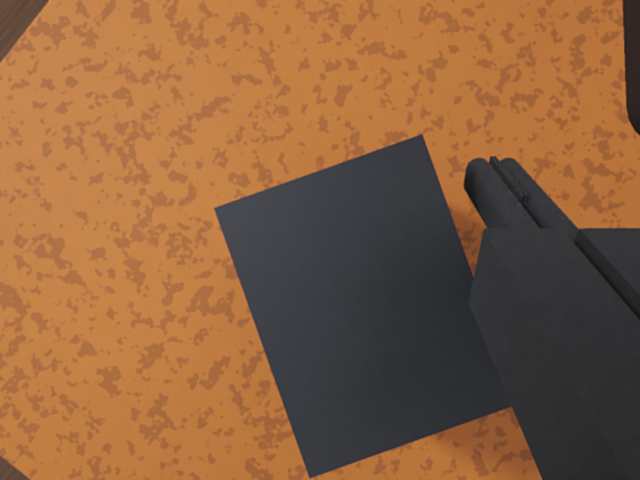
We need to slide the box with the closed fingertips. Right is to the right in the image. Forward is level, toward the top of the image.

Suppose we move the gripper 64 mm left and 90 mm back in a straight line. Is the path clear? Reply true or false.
false
